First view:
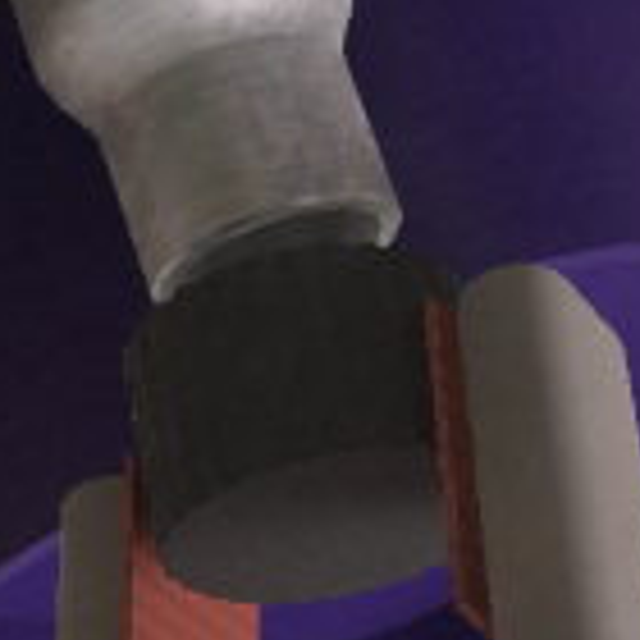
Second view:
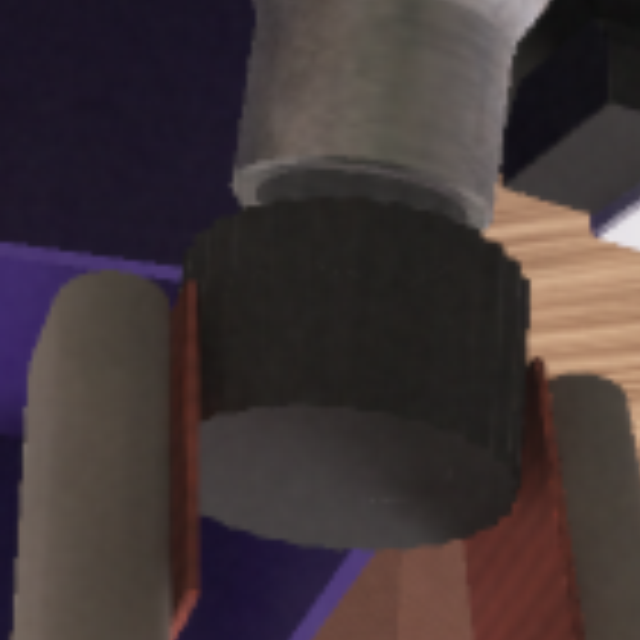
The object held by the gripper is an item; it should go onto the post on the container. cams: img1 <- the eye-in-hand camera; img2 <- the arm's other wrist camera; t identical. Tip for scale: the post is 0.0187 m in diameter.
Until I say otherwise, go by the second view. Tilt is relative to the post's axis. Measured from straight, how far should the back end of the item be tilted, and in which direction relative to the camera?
12°, away from the camera
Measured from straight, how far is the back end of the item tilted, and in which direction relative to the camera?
12°, toward the camera
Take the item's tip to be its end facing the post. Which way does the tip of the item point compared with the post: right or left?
Left
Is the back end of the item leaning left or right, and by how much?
Right, 2°
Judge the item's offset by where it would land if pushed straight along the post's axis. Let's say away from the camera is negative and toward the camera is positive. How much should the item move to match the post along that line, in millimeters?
-1.3 mm
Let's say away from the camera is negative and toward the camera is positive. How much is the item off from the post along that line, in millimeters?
+1.3 mm
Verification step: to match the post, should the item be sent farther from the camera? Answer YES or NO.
YES
